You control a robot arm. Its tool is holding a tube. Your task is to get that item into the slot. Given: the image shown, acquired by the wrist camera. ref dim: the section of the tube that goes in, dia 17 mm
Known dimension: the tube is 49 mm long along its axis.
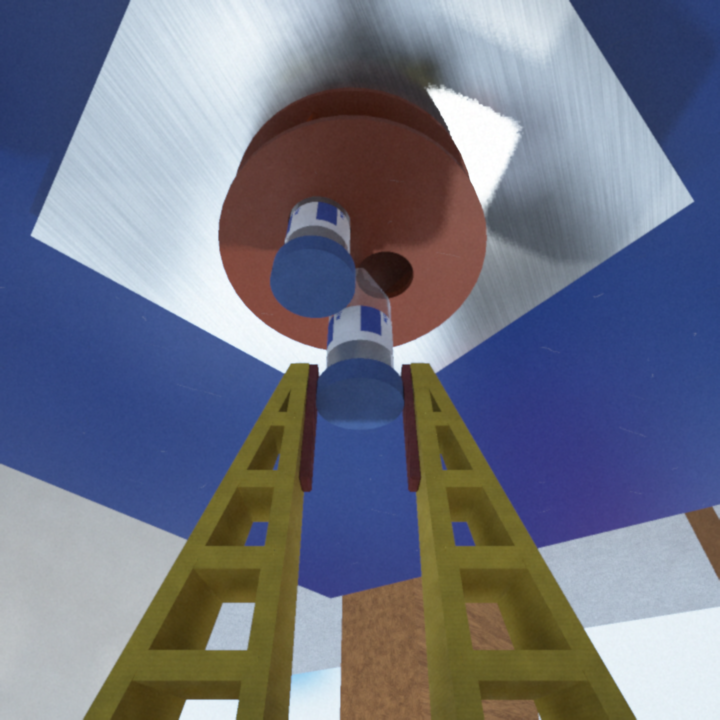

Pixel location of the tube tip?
(359, 273)

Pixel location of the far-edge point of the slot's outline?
(385, 298)

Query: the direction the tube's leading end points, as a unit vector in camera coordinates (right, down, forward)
[0.00, -0.75, 0.66]

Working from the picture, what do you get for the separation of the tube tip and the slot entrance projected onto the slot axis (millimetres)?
1

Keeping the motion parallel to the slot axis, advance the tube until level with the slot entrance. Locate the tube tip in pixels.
(359, 271)

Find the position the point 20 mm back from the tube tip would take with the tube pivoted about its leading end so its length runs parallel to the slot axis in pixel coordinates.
(360, 316)

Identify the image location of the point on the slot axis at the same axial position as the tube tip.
(384, 278)

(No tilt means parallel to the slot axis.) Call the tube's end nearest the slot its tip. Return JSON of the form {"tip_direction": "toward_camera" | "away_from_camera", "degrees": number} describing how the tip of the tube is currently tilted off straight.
{"tip_direction": "toward_camera", "degrees": 2.4}

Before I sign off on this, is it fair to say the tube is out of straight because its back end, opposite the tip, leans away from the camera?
Yes

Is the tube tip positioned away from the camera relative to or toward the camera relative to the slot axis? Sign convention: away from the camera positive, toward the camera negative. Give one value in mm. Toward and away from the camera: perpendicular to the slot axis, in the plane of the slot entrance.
-2

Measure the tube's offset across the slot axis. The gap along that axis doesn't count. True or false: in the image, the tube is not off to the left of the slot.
False
